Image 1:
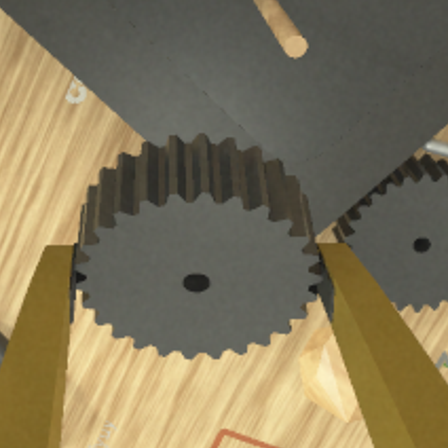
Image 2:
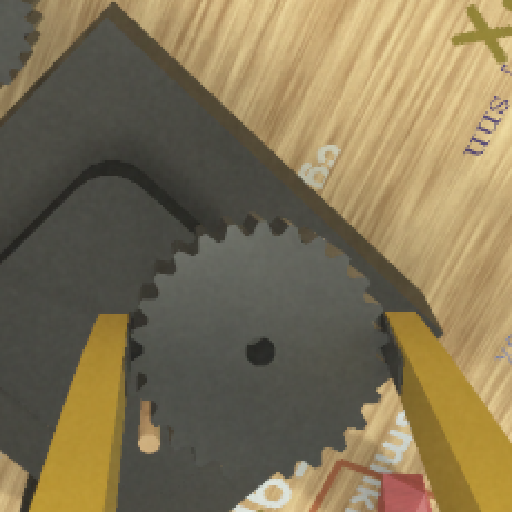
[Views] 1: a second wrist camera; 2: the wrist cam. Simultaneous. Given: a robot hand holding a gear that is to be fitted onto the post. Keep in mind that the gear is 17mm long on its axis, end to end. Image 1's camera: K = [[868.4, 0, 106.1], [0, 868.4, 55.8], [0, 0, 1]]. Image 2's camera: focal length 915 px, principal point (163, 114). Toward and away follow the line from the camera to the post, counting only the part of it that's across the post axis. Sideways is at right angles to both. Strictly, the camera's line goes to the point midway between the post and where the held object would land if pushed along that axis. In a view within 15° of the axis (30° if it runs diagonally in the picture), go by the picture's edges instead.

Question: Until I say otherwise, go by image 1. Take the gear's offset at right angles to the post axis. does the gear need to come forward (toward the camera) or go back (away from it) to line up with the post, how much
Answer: forward, 27 mm

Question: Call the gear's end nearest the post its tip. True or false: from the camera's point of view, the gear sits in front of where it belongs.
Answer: False

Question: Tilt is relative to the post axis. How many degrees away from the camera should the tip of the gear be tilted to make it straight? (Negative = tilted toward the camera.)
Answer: 16°

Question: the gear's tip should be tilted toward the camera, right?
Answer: no

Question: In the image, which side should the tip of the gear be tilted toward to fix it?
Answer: Left

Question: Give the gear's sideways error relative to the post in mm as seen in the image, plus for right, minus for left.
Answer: -34 mm

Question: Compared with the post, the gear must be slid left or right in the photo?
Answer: Right

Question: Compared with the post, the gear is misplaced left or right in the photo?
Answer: Left
